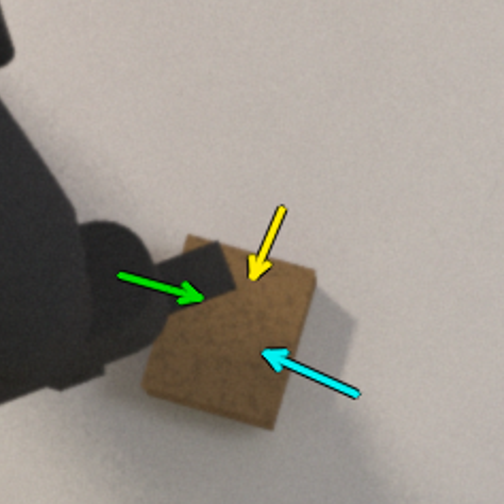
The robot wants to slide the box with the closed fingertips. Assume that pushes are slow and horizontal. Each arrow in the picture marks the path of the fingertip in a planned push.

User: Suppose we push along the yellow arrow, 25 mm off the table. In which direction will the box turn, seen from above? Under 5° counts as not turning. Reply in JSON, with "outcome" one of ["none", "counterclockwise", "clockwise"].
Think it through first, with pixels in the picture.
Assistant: The push goes from (282, 209) to (253, 276).
In the picture, it goes mostly down.
The center of mass is at (230, 333).
The push's line passes through the center of mass.
Pushing down, through the center of mass, slides it with almost no turn.
Answer: {"outcome": "none"}
